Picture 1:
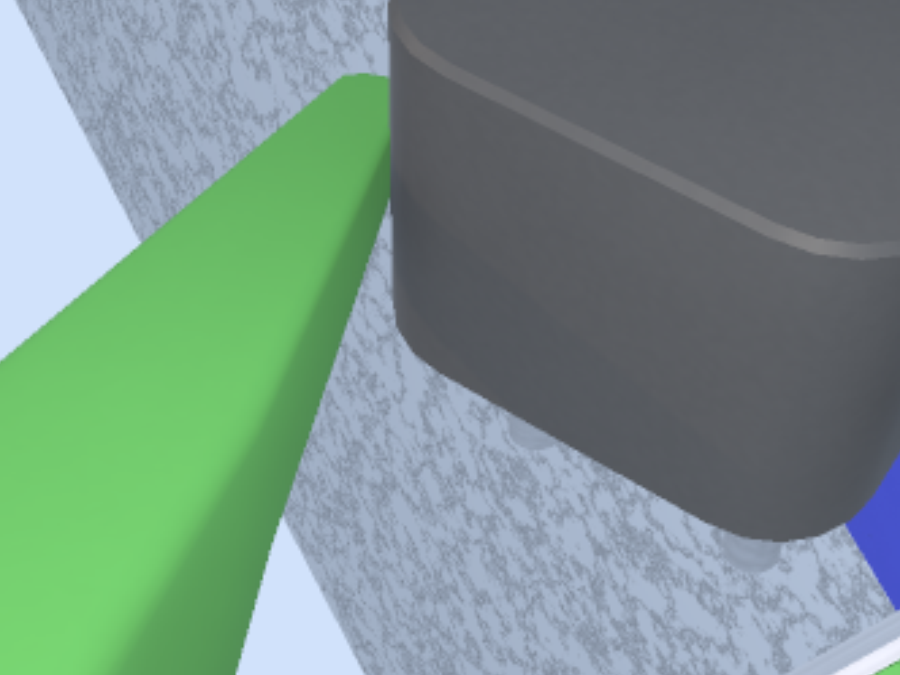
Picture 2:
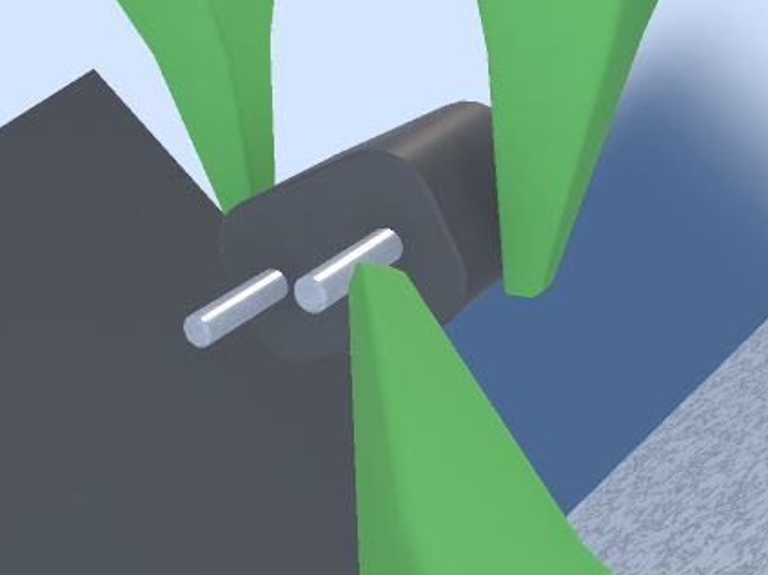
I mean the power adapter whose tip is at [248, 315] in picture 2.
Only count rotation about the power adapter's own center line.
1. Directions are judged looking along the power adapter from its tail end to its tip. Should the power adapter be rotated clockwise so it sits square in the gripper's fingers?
No
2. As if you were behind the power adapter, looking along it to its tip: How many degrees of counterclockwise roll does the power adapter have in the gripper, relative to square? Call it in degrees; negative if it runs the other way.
-24
